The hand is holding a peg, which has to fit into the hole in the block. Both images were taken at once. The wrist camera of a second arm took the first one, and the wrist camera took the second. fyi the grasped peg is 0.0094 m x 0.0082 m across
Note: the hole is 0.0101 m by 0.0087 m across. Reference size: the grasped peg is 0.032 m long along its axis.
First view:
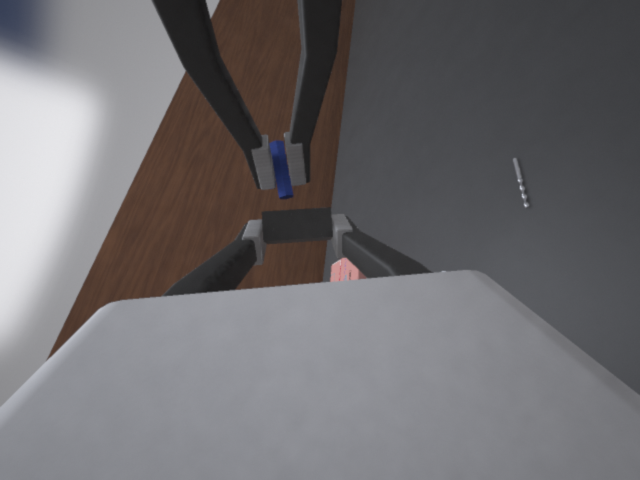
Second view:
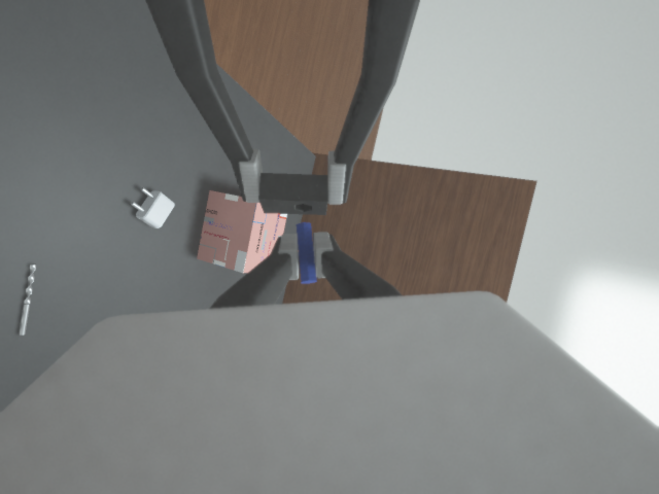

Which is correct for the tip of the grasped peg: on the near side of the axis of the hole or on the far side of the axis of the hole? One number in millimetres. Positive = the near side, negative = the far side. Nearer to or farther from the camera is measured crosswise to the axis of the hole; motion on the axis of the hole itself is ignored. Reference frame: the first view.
-2.1
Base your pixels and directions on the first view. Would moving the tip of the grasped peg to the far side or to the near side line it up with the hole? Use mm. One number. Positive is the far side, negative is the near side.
-2.1
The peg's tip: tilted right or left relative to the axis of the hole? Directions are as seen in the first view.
Right
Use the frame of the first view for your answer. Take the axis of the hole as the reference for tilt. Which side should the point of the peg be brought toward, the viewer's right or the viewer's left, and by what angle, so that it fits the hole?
The viewer's left, 6.6°
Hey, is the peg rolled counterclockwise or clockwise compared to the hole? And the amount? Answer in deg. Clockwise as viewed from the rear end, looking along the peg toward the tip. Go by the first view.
Unclear from this view: probably between 9.0 degrees clockwise and 19.0 degrees counterclockwise. I'd look again from closer, or from another side.
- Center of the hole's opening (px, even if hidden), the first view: (288, 213)
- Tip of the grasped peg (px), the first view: (286, 197)
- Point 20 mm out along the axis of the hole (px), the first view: (286, 178)
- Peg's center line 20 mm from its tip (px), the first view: (280, 163)
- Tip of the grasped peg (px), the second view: (303, 225)
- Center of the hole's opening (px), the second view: (303, 208)
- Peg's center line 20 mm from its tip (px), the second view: (306, 259)
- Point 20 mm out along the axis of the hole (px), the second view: (302, 241)
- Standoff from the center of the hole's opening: 9.6 mm
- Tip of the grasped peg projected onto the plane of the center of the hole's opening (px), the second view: (304, 209)
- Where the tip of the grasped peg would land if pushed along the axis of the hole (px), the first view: (287, 213)
